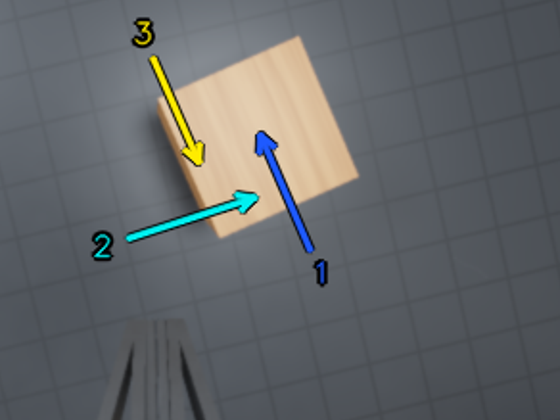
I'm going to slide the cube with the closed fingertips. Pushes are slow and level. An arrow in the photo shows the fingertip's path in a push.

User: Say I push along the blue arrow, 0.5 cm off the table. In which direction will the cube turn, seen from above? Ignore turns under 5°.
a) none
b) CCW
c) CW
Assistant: b
